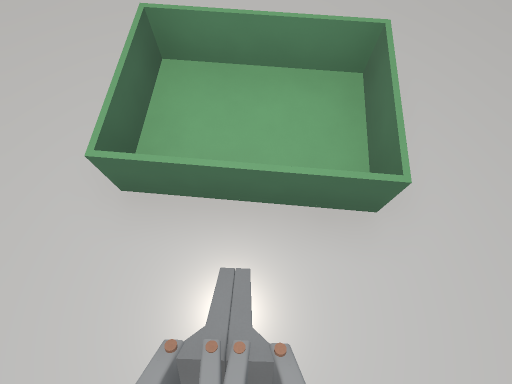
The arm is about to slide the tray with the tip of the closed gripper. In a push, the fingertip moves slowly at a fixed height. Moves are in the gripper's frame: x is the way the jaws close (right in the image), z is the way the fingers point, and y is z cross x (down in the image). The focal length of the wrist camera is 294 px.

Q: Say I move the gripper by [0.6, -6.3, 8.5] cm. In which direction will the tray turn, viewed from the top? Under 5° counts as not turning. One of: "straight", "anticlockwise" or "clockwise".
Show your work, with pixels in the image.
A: The push goes from [235, 280] to [254, 112].
In the image, it goes mostly up.
The center of mass is at [255, 112]. Projected to the push's height, it's at [255, 97].
The push's line passes through the center of mass.
Pushing up, through the center of mass, slides it with almost no turn.
Answer: straight

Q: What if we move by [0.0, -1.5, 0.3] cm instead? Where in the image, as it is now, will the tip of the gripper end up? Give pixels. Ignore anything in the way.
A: [235, 254]

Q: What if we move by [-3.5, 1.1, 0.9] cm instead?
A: [174, 281]
